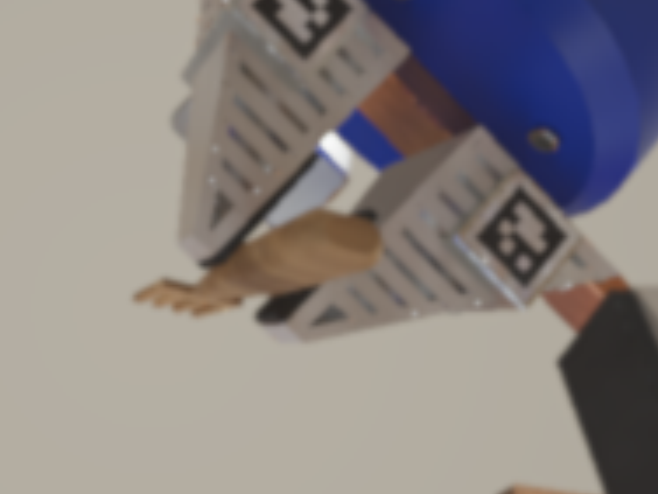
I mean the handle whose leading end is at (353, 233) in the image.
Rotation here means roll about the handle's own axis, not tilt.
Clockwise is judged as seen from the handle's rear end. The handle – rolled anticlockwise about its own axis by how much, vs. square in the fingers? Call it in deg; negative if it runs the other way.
-29
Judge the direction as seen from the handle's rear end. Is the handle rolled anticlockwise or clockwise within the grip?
Clockwise
